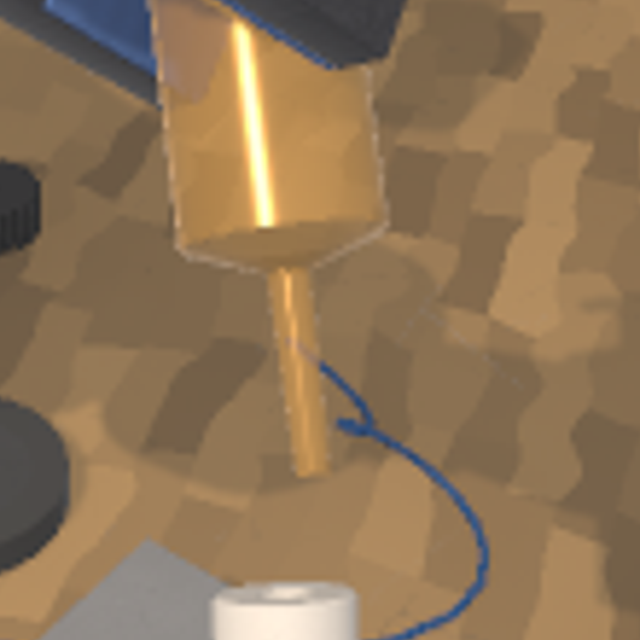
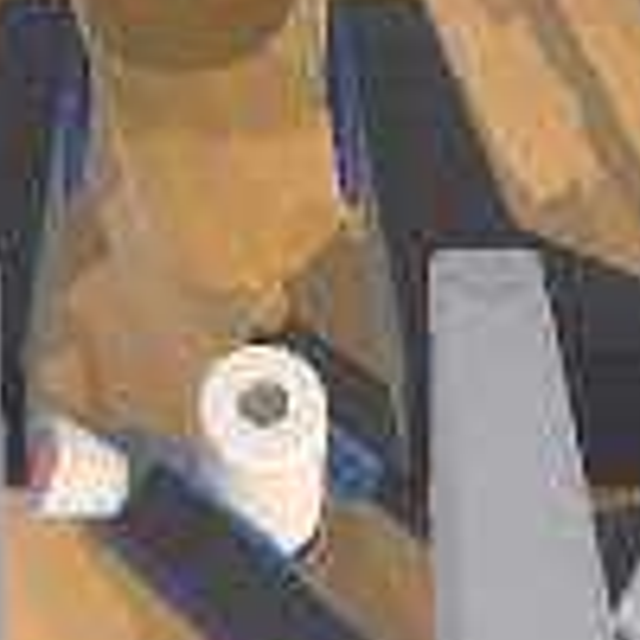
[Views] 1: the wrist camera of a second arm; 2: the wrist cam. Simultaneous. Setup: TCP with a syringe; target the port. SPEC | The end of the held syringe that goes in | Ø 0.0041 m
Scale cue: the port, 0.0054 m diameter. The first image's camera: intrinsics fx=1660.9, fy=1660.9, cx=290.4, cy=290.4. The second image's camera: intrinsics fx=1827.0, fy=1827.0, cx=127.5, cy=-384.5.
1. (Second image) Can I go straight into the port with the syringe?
No. Swing the syringe's back end 7.6° right, pivoting on its tip. Shift the syringe 0.0006 m left and 0.0033 m to the near side. Then slide it straight in.
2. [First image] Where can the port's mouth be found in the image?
(284, 593)
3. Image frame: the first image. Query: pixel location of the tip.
(314, 474)
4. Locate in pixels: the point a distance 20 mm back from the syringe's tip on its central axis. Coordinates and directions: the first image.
(286, 258)
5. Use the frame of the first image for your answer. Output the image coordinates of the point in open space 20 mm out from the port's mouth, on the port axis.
(276, 371)
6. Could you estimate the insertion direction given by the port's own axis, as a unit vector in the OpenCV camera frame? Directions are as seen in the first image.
[0.04, 1.00, -0.02]
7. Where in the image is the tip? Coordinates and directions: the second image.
(269, 316)
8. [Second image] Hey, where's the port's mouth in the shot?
(262, 402)
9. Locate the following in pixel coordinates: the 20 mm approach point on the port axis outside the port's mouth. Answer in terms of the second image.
(264, 292)
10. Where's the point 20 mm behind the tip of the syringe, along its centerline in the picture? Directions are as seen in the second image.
(242, 201)
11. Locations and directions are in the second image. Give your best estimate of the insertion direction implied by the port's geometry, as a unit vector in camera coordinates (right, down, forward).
[0.04, 0.79, 0.62]
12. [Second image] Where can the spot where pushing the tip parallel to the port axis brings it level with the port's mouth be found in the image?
(268, 371)
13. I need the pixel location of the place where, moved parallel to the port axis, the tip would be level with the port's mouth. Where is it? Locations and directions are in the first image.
(318, 589)
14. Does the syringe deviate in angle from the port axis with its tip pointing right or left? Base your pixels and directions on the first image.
Right
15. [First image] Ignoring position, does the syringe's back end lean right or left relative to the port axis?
Left
